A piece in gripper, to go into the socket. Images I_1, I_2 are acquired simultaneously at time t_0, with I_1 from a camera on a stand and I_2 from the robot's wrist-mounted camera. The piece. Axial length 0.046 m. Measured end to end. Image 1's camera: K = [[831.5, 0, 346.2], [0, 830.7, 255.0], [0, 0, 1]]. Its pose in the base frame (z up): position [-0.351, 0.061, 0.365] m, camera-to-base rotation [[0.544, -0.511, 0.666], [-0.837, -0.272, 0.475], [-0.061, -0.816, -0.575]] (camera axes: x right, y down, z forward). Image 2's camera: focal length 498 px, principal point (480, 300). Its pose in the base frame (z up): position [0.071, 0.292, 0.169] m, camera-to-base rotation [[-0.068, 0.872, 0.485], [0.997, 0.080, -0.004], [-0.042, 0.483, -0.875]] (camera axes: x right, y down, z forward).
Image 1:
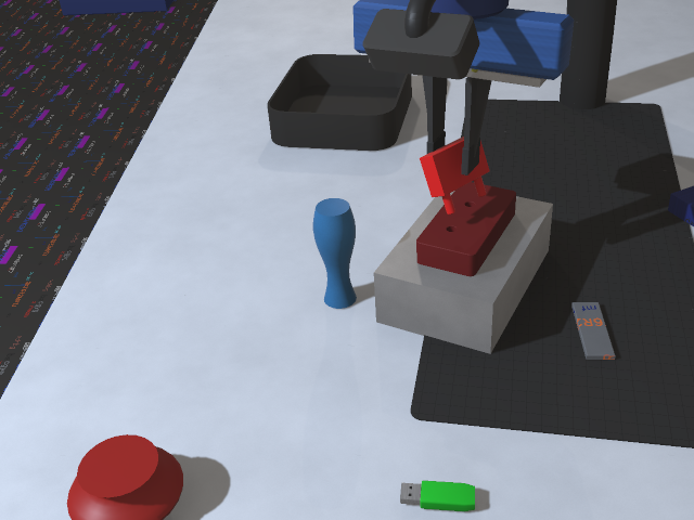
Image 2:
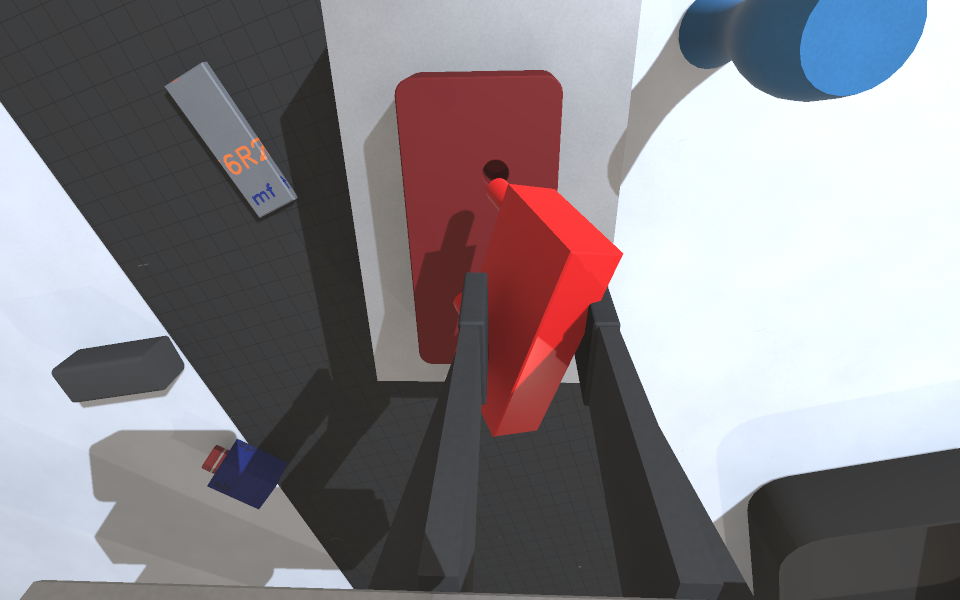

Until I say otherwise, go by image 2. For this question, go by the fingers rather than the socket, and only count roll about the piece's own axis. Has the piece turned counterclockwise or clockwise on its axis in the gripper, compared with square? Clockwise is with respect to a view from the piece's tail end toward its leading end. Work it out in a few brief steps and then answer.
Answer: Across its leading end, its midline runs from (468, 247) to (488, 248)
Square in the fingers, that would run from (468, 250) to (488, 245)
So it's rolled about 18° clockwise
Answer: Clockwise

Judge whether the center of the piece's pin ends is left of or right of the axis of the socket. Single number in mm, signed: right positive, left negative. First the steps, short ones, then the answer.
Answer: Leading end at (478, 247), socket at (495, 233)
Gap along the axis ≈ 11.6 mm
Pushed straight in, it lands at (480, 233)
Its miss has a component of 15.6 px left
Scale that way ≈ 3.22 px/mm
Offset = 15.6 / 3.22 = 4.8 mm
Answer: -4.8

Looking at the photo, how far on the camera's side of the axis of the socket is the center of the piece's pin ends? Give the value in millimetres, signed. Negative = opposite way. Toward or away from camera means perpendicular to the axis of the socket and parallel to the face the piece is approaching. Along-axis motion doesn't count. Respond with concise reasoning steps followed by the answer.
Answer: Image 2: leading end at (478, 247), socket at (495, 233)
Image 1: leading end at (467, 204), socket at (460, 216)
Let g be the gap along the axis, d the offset away from image 2's camera, and s the offset to the right in image 2
s ≈ -4.9 mm
In image 2 it looks 4.3 mm out along the axis: 0.36 g + 0.93 d + 0.04 s = 4.3
In image 1 it looks 8.8 mm out along the axis: 0.84 g + 0.49 d + 0.23 s = 8.8
Solving: g = 11.6 mm, d = 0.3 mm
Answer: -0.3

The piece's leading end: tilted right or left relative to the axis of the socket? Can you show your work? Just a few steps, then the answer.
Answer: Leading end at (478, 247)
30 mm back along its center line: (521, 311)
If it were straight, that would be at (472, 297)
The difference has a component of 50.6 px right
At about 4.13 px/mm, that's 50.6 / 4.13 = 12.3 mm
Its tail end leans asin(12.3 / 30) = 24° that way, so its leading end points left
Answer: Left

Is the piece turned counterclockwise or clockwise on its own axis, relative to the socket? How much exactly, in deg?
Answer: Clockwise, 16°

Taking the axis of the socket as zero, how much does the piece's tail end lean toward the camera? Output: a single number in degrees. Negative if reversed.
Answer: -9

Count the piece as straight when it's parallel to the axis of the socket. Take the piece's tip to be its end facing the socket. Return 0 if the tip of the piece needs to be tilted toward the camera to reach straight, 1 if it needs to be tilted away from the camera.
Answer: 1
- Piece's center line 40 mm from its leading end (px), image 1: (451, 153)
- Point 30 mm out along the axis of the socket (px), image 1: (461, 181)
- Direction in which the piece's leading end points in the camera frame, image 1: [0.32, 0.92, 0.23]
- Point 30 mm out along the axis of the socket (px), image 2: (494, 275)
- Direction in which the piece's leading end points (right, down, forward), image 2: [-0.36, -0.60, 0.72]
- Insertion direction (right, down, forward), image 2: [0.04, -0.48, 0.87]
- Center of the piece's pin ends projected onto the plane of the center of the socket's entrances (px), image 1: (467, 217)

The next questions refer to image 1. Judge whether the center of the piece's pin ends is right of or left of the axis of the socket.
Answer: Right

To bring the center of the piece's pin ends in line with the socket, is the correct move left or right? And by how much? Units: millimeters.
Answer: Left, 4.5 mm
